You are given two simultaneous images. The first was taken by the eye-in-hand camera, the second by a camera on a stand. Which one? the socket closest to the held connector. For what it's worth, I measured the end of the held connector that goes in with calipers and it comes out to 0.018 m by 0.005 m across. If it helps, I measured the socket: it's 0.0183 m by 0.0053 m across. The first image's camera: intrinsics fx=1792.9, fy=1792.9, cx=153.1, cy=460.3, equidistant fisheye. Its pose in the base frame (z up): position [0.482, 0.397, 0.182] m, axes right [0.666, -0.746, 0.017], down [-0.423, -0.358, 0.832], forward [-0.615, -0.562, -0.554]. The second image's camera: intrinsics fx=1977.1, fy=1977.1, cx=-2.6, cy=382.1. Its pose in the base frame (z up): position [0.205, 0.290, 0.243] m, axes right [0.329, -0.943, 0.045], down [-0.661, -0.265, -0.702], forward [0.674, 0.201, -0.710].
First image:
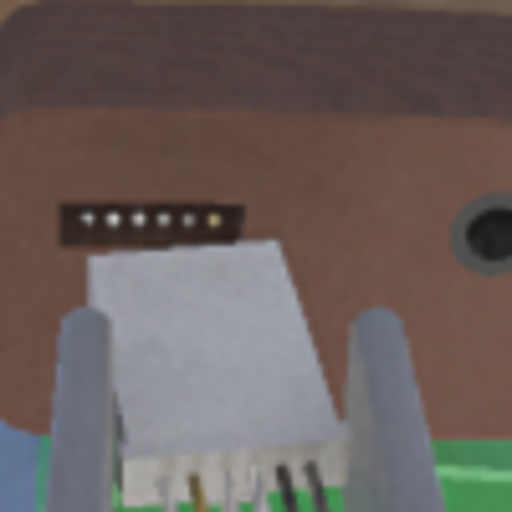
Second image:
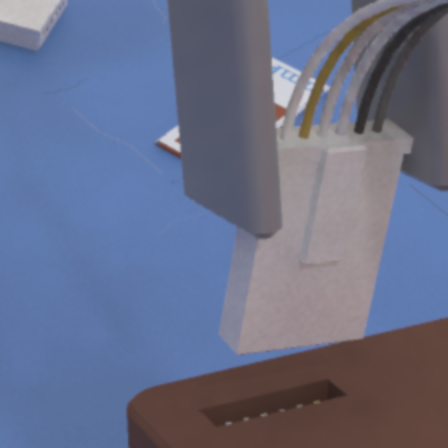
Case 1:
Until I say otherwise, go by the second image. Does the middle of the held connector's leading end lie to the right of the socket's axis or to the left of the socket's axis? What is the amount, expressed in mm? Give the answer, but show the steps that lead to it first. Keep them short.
Tip at (290, 338), socket at (273, 402)
Gap along the axis ≈ 8.4 mm
Pushed straight in, it lands at (291, 397)
Its miss has a component of 18.5 px right
Scale that way ≈ 7.96 px/mm
Offset = 18.5 / 7.96 = 2.3 mm
Final answer: Right, 2.3 mm

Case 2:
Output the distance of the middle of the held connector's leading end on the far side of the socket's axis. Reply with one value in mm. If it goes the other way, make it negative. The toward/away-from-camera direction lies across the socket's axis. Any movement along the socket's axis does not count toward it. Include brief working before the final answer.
The second image: tip at (290, 338), socket at (273, 402)
The first image: tip at (182, 267), socket at (151, 226)
Let g be the gap along the axis, d the offset away from the second image's camera, and s the offset to the right in the second image
s ≈ 2.3 mm
In the second image it looks 8.0 mm out along the axis: 0.89 g + 0.45 d = 8.0
In the first image it looks 4.1 mm out along the axis: 0.47 g - 0.75 d + 0.46 s = 4.1
Solving: g = 8.4 mm, d = 1.2 mm
Final answer: 1.2

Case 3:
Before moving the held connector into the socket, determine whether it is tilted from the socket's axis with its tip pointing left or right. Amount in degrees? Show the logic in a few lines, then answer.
Tip at (290, 338)
20 mm back along its center line: (319, 194)
If it were straight, that would be at (288, 188)
The difference has a component of 30.4 px right
At about 8.4 px/mm, that's 30.4 / 8.4 = 3.6 mm
Its back end leans asin(3.6 / 20) = 10° that way, so its tip points left
Final answer: Left, 10°

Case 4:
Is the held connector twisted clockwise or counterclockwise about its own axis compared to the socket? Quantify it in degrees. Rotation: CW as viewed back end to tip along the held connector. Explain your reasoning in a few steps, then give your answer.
Across its tip, its midline runs from (227, 346) to (352, 330)
Matched to the socket, that would run from (226, 345) to (353, 331)
So it's rolled about 2° counterclockwise
Final answer: Counterclockwise, 2°

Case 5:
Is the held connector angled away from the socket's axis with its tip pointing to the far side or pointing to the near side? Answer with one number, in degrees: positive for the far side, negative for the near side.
4
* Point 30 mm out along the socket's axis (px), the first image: (162, 393)
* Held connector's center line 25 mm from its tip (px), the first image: (231, 448)
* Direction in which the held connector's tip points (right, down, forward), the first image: [-0.15, -0.69, 0.70]
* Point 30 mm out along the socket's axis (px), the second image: (268, 179)
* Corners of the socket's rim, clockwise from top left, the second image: (198, 409), (327, 379), (347, 395), (216, 427)
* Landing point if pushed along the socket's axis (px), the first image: (178, 226)

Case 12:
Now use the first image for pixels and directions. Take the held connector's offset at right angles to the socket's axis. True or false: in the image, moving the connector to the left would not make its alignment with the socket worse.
True

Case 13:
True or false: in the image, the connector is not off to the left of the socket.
True

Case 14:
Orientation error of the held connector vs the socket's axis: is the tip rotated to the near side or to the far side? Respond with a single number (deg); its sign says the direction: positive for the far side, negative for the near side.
-9

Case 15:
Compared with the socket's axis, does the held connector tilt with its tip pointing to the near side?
Yes
